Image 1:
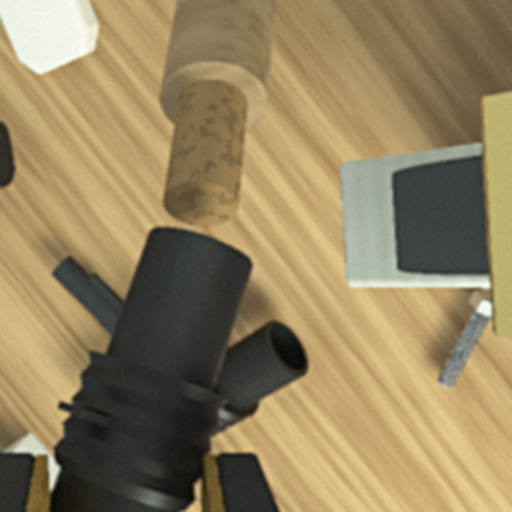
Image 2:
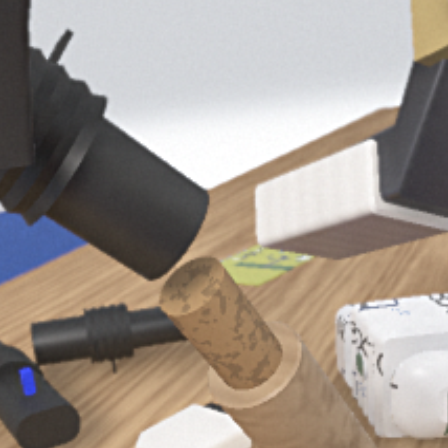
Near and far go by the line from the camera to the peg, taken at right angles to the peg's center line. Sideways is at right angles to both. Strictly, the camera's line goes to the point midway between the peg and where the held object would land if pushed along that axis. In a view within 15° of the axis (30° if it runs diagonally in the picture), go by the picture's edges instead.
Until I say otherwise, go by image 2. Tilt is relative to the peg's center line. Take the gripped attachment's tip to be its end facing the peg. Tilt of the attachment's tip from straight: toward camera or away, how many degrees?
Toward, 13°
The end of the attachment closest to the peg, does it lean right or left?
It leans right.
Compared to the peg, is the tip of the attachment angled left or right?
Right.
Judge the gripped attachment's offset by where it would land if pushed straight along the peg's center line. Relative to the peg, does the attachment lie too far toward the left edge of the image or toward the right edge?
It lies too far toward the right edge.
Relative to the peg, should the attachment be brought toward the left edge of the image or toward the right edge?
It should be brought toward the left edge.
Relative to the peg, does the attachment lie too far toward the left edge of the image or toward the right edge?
It lies too far toward the right edge.
